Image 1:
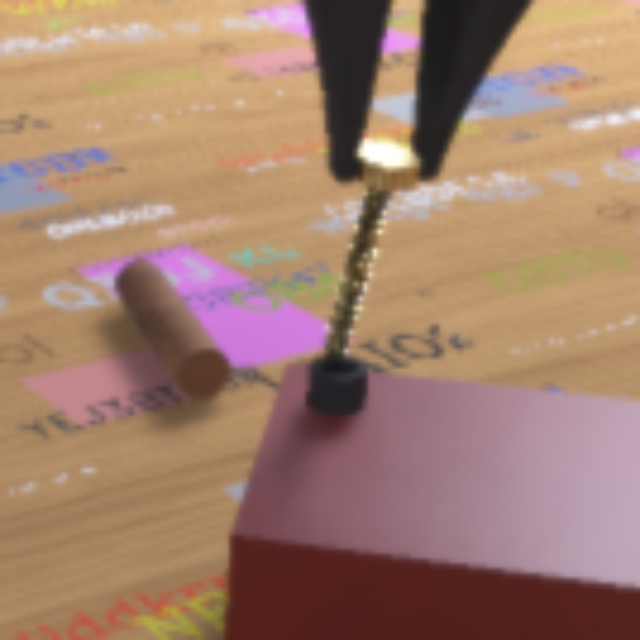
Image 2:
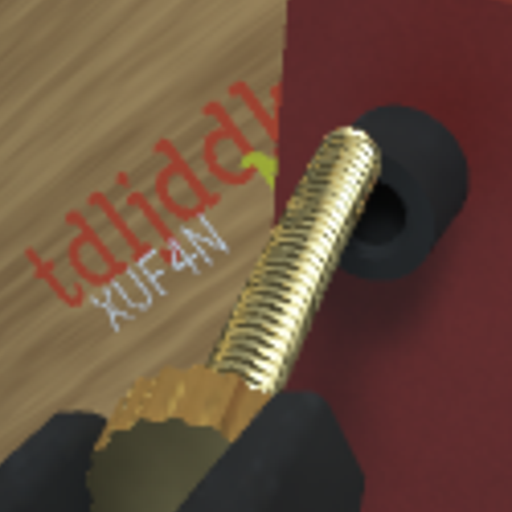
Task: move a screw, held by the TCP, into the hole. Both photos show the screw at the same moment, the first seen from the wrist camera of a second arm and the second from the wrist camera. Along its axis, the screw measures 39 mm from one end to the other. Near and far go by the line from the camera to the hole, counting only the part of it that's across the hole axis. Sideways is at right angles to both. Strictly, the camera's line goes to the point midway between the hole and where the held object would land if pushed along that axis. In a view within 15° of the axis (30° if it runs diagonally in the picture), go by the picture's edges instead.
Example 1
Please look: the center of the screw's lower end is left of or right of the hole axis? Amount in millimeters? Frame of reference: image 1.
1 mm left
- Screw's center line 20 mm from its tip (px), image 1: (360,254)
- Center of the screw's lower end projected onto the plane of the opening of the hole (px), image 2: (353,153)
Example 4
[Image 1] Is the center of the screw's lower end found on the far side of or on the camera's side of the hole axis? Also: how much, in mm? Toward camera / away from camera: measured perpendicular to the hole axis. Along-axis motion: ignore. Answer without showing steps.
5 mm to the far side
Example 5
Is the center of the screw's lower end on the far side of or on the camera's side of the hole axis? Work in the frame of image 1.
Far side
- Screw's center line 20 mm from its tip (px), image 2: (276,307)
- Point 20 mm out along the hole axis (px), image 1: (347,264)
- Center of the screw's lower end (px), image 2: (350,156)
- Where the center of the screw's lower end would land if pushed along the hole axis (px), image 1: (333,354)
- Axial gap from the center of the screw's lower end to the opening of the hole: 1 mm
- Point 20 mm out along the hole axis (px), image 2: (251,364)
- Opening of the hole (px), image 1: (339,366)
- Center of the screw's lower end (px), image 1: (334,352)
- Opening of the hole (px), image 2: (366,216)
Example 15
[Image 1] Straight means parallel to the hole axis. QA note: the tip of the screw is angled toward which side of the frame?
Left
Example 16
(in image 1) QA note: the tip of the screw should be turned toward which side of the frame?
Right
